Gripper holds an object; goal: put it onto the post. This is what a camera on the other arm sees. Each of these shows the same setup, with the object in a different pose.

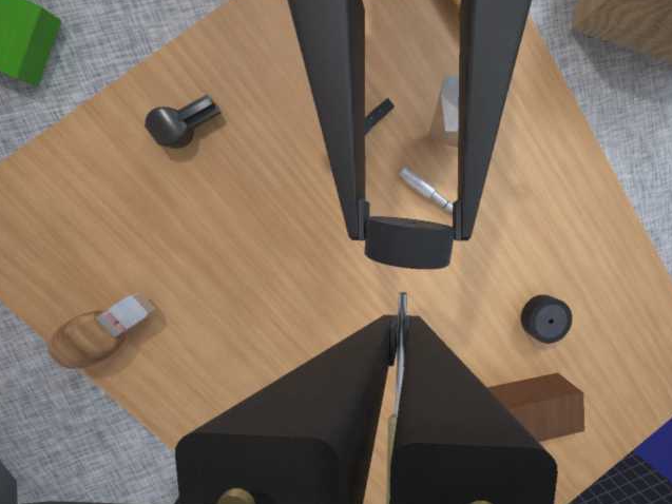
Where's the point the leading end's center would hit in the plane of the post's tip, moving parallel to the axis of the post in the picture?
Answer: (406, 293)
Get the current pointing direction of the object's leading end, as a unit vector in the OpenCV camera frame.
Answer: [-0.12, 0.97, 0.23]
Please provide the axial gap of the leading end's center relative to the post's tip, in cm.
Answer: 1.49

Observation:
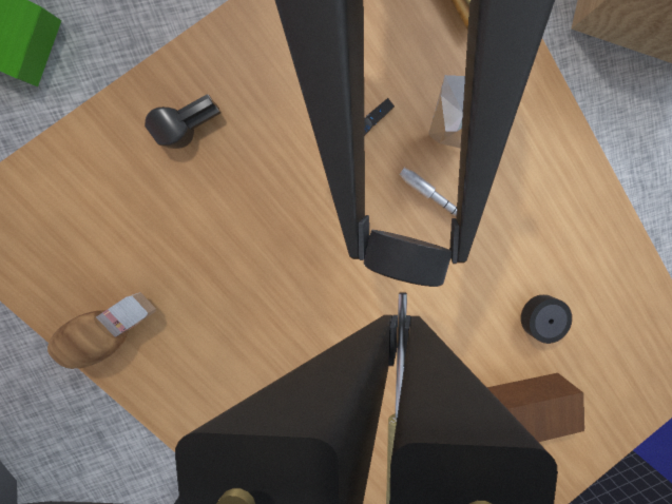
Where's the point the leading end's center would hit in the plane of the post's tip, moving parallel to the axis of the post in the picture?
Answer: (402, 290)
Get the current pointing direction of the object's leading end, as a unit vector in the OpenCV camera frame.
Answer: [-0.26, 0.96, 0.14]
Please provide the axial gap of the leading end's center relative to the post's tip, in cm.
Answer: 0.75

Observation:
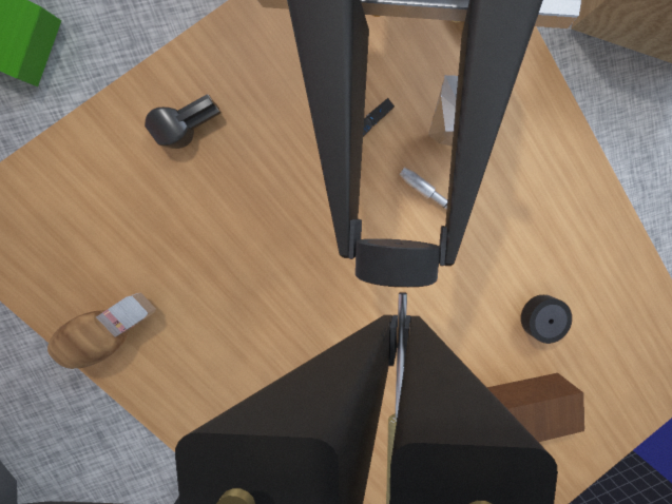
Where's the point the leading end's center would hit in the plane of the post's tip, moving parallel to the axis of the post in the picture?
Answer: (396, 290)
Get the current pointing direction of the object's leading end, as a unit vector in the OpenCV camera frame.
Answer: [-0.07, 0.98, 0.18]
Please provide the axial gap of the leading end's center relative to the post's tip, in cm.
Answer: 0.56

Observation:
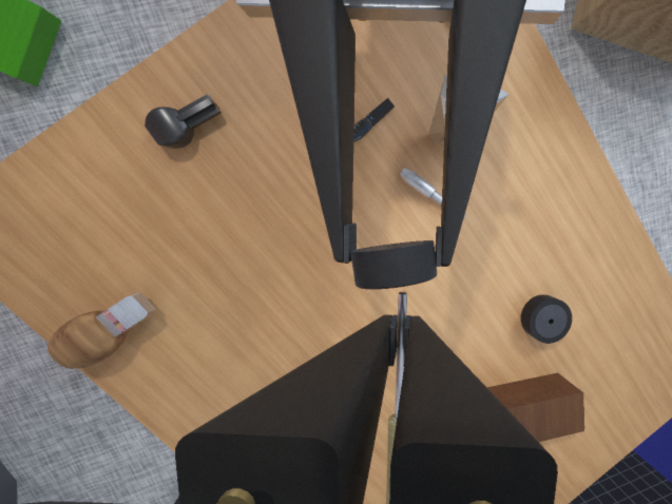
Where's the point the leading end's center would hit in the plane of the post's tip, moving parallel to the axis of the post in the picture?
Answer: (396, 290)
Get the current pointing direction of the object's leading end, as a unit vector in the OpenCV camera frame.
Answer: [0.12, 0.98, 0.14]
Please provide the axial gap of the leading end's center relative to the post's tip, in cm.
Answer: 0.46

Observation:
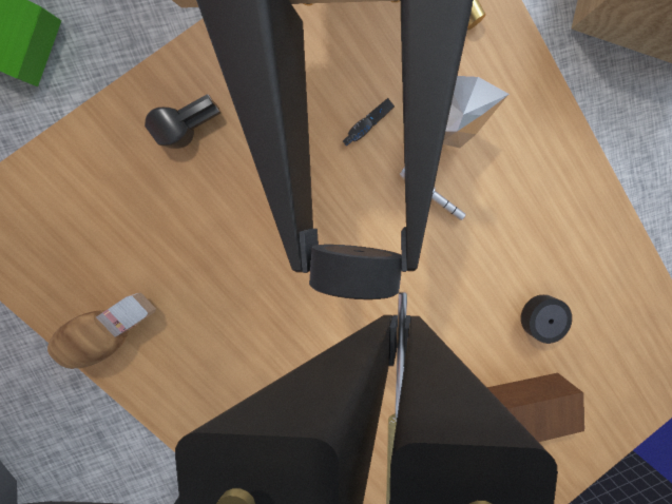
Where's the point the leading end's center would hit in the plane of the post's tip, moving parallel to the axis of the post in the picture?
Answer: (355, 295)
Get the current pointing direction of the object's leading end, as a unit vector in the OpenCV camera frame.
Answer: [-0.13, 0.98, 0.16]
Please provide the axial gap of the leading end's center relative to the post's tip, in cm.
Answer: 0.29

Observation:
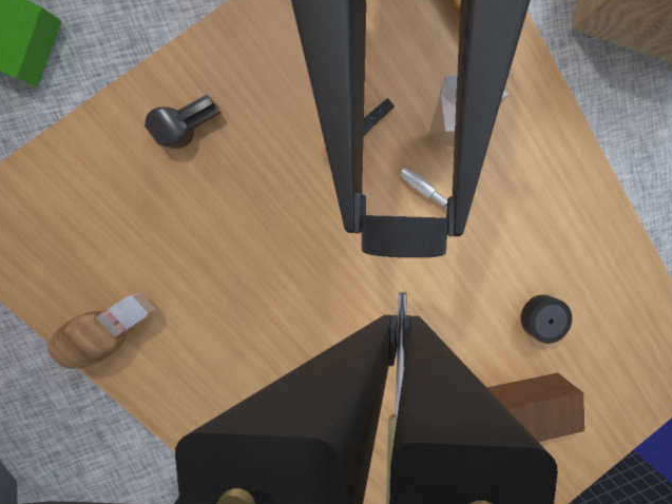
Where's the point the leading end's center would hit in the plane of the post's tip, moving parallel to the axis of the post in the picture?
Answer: (402, 292)
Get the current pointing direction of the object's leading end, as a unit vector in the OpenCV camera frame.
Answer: [-0.03, 0.99, 0.16]
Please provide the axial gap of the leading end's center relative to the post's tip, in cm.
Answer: 1.72

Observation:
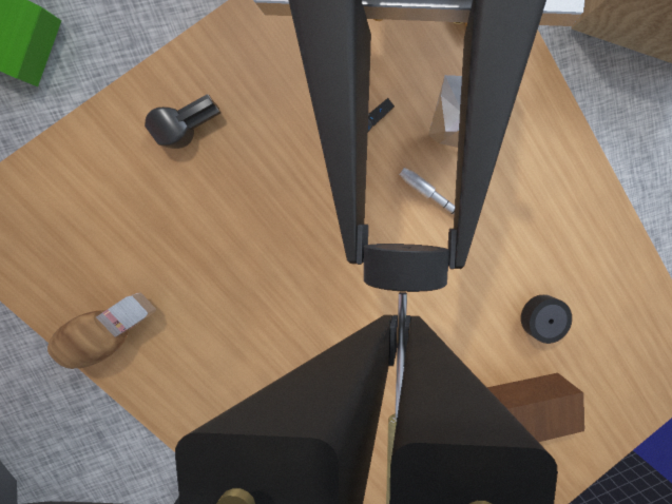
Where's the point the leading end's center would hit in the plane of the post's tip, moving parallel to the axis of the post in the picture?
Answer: (405, 292)
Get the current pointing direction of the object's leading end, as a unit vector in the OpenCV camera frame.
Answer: [-0.05, 0.99, 0.16]
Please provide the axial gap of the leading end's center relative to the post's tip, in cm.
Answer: 0.42

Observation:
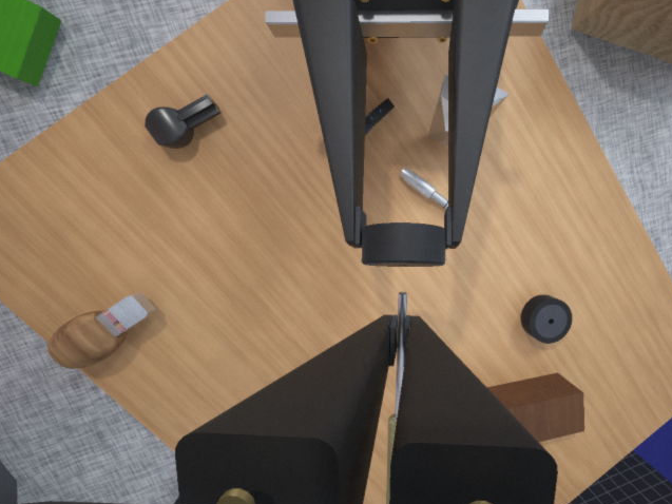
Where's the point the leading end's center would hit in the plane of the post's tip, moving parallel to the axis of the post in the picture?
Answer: (402, 291)
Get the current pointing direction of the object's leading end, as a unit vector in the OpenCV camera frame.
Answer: [-0.01, 1.00, -0.04]
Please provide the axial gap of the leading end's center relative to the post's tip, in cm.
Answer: 1.17
